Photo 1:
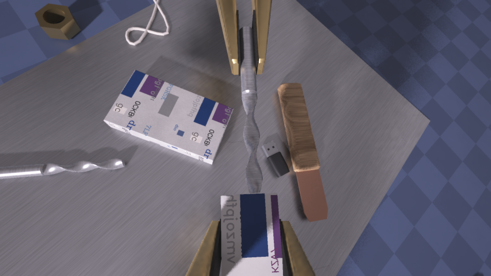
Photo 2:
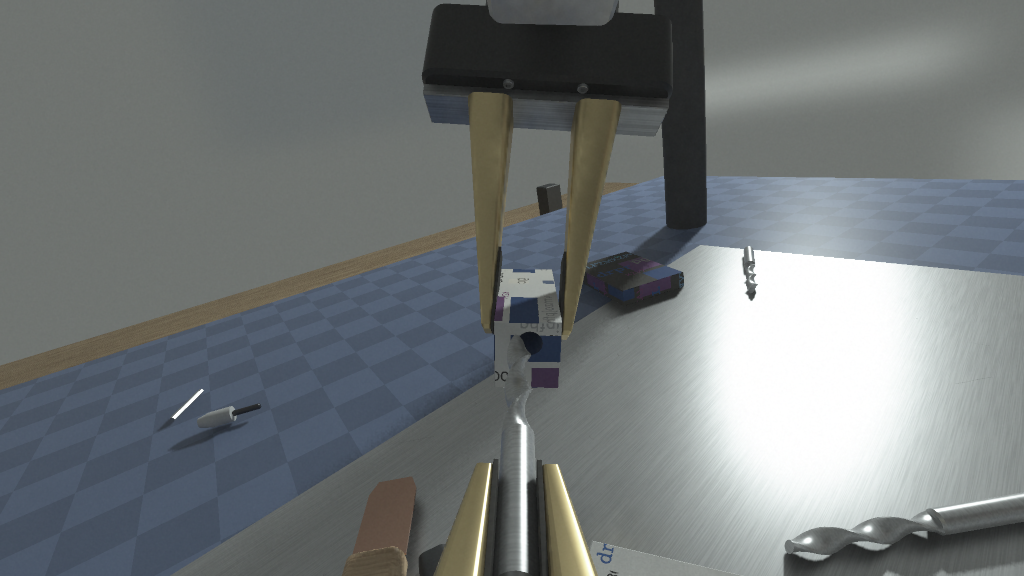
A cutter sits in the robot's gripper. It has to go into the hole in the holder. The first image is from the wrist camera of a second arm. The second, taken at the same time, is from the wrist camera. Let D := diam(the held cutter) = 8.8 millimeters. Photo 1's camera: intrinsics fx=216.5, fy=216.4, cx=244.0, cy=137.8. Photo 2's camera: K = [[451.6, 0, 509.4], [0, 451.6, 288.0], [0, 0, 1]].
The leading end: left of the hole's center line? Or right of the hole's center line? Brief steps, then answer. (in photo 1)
Leading end at (254, 192), hole at (246, 194)
Gap along the axis ≈ 0.6 mm
Pushed straight in, it lands at (254, 194)
Its miss has a component of 8.3 px right
Scale that way ≈ 2.04 px/mm
Offset = 8.3 / 2.04 = 4.1 mm
Answer: Right
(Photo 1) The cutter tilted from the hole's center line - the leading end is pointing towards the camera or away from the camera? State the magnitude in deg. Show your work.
Leading end at (254, 192)
50 mm back along its center line: (249, 100)
If it were straight, that would be at (250, 100)
The difference has a component of 0.1 px towards the camera
At about 0.79 px/mm, that's 0.1 / 0.79 = 0.1 mm
Its tail end leans asin(0.1 / 50) = 0° that way
Answer: 0 degrees
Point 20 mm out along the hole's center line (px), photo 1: (244, 154)
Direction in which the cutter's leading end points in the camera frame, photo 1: [0.04, 0.96, -0.27]
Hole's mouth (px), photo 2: (529, 343)
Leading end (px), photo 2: (519, 344)
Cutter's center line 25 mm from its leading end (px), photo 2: (518, 379)
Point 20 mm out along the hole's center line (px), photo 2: (530, 370)
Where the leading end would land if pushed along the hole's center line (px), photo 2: (519, 343)
